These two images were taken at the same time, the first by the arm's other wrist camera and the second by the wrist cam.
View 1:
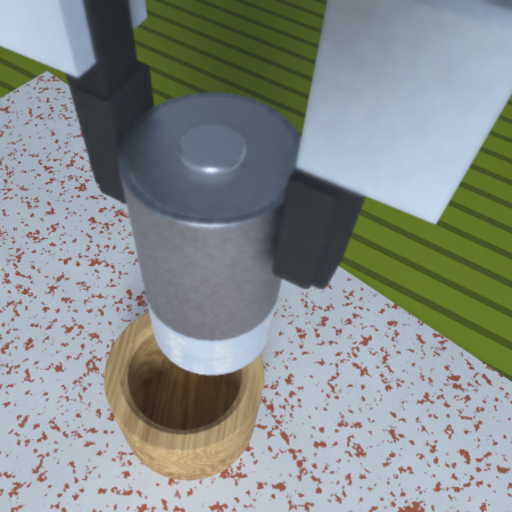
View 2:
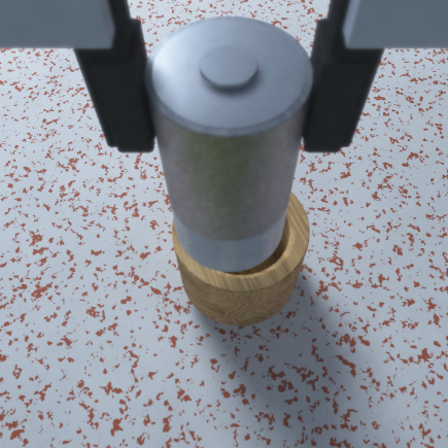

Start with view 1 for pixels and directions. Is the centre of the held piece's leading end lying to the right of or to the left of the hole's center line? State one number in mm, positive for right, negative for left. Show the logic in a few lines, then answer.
Tip at [211, 320], hole at [184, 371]
Gap along the axis ≈ 20.4 mm
Pushed straight in, it lands at [211, 352]
Its miss has a component of 28.6 px right
Scale that way ≈ 3.23 px/mm
Offset = 28.6 / 3.23 = 8.9 mm
Answer: 8.9
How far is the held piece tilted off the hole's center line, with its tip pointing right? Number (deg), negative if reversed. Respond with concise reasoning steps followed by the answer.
Tip at [211, 320]
50 mm back along its center line: [212, 195]
If it were straight, that would be at [211, 195]
The difference has a component of 0.6 px right
At about 5.16 px/mm, that's 0.6 / 5.16 = 0.1 mm
Its tail end leans asin(0.1 / 50) = 0° that way
Answer: 0
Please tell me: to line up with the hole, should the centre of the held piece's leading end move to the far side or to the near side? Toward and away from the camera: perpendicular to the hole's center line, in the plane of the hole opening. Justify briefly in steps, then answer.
View 1: tip at [211, 320], hole at [184, 371]
View 2: tip at [229, 223], hole at [240, 226]
Let g be the gap along the axis, d the offset away from view 1's camera, and s the offset to the right in view 1
s ≈ 8.9 mm
In view 1 it looks 12.9 mm out along the axis: 0.4 g + 0.91 d - 0.06 s = 12.9
In view 2 it looks 1.0 mm out along the axis: 0.48 g - 0.69 d - 0.53 s = 1.0
Solving: g = 20.3 mm, d = 5.8 mm
Answer: Near side
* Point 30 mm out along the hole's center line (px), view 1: [178, 324]
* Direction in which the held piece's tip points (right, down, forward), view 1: [0.00, 0.50, 0.86]
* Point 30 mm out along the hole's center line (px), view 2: [242, 178]
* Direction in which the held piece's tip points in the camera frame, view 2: [0.00, 0.51, 0.86]
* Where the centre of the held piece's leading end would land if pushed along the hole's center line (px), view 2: [229, 251]
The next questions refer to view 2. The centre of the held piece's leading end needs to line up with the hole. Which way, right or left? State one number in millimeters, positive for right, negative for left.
3.7
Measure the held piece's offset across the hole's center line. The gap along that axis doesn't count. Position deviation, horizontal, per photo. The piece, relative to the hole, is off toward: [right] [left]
Left
